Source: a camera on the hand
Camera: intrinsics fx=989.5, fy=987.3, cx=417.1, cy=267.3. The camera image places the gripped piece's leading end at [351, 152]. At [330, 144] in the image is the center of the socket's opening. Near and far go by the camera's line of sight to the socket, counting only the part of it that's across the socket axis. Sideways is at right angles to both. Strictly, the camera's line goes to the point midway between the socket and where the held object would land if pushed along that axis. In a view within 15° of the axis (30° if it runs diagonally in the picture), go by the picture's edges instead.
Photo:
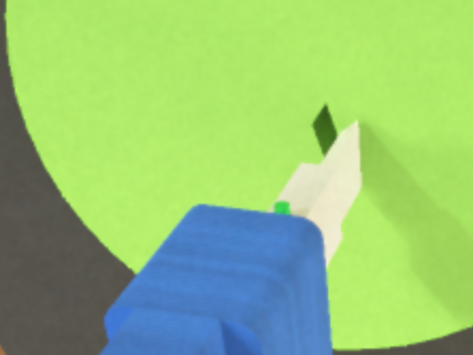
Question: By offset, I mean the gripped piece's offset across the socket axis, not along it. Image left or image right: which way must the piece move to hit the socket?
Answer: Image left
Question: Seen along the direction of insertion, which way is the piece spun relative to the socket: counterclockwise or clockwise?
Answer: It's spun clockwise.
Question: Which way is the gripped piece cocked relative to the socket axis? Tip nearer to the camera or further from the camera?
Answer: nearer
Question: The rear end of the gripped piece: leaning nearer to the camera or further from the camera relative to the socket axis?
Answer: further
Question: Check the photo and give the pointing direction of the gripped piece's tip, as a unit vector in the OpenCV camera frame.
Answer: [0.23, -0.57, 0.79]
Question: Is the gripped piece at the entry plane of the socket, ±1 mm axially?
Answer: yes
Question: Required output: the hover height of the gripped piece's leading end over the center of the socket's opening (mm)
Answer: 0 mm
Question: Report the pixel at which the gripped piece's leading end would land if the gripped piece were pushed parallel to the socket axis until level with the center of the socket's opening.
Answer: [352, 151]
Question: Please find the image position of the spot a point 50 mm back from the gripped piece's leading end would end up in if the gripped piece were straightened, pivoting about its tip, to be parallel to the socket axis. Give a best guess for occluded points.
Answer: [291, 316]
